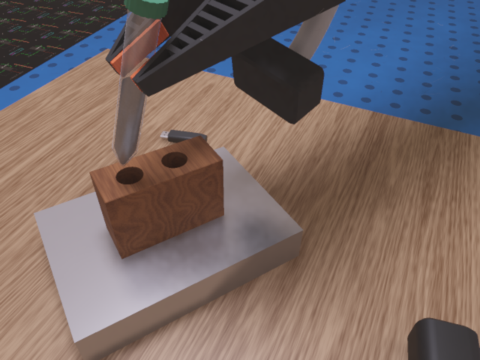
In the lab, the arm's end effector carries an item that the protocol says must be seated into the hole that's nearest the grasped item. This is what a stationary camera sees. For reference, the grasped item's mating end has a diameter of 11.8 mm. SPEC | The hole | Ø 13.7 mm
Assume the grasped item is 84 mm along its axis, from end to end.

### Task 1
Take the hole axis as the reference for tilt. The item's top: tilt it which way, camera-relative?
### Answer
Away from the camera.
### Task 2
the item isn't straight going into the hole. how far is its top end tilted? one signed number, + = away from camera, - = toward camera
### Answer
-10°
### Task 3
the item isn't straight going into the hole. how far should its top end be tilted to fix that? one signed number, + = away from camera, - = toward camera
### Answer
+10°
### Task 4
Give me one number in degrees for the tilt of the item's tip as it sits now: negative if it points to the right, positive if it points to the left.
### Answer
+14°
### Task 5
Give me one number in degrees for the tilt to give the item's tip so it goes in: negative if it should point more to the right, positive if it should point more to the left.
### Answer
-14°
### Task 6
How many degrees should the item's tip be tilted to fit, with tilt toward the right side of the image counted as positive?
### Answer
14°
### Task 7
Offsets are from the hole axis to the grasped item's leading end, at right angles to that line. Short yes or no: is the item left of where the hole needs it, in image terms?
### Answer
Yes
